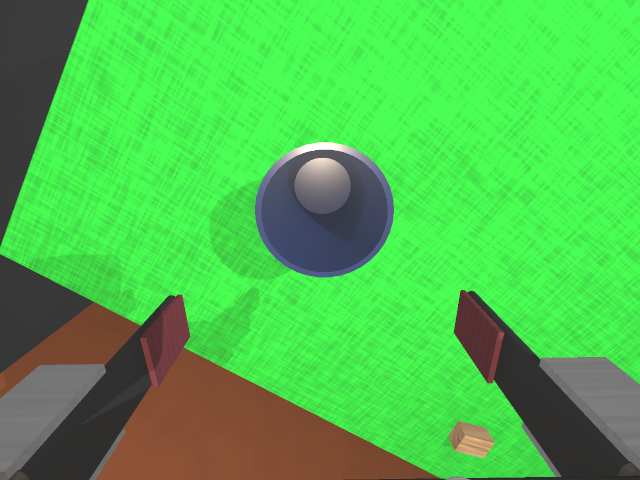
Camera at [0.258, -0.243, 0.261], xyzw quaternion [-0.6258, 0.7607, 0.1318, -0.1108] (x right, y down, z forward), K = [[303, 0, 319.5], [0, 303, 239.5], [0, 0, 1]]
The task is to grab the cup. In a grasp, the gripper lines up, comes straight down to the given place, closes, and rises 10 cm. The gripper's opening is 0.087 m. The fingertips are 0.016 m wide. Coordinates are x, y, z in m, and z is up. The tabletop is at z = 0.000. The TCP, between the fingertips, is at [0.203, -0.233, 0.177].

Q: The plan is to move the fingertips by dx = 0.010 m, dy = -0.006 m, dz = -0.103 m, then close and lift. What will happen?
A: It's held firmly, and lifts cleanly.

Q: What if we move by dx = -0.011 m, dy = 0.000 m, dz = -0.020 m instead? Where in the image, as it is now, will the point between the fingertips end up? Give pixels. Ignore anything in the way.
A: [326, 308]
